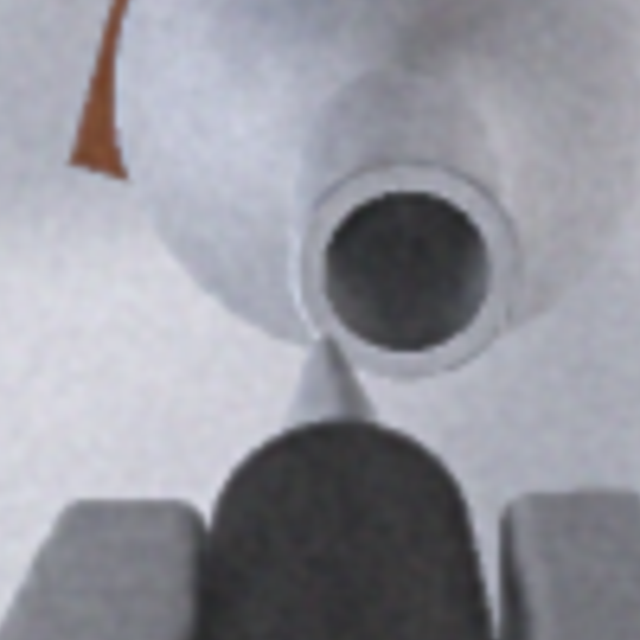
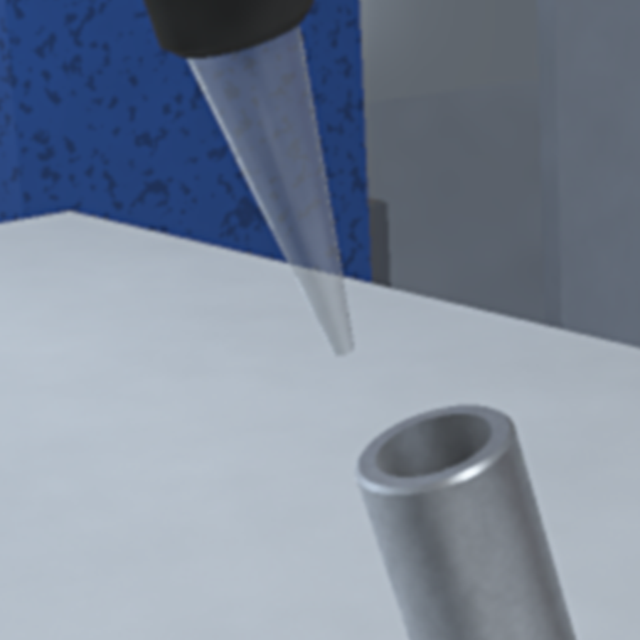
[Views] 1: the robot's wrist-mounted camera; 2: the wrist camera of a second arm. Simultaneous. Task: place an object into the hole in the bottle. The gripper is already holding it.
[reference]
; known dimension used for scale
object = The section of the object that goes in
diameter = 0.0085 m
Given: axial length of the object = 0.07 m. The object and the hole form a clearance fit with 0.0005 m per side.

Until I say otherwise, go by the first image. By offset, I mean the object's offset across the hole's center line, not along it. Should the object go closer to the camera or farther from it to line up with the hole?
Closer
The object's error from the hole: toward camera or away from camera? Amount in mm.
Away from camera, 1.8 mm.
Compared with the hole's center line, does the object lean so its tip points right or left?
left
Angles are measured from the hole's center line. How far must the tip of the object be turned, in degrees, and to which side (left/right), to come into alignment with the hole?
2 degrees, right
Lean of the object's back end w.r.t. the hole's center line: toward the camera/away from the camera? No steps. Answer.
away
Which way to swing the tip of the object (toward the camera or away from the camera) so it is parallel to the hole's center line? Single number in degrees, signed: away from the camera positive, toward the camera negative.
2
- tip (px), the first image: (324, 350)
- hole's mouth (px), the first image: (406, 271)
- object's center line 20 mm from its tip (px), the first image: (335, 481)
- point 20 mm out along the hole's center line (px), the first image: (417, 374)
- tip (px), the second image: (344, 350)
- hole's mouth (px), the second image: (433, 444)
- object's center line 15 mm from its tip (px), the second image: (287, 177)
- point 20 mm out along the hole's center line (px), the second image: (362, 214)
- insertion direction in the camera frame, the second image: [0.24, 0.91, 0.33]
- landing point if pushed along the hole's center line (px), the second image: (376, 449)
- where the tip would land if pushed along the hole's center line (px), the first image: (325, 306)
